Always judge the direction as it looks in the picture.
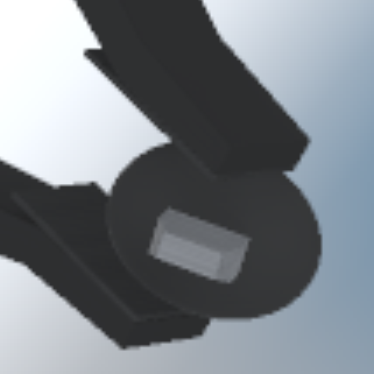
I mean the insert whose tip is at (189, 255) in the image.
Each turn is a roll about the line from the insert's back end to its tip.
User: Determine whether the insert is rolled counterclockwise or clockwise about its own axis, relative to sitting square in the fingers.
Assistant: counterclockwise

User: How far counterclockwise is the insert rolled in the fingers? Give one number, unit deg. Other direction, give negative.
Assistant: 11
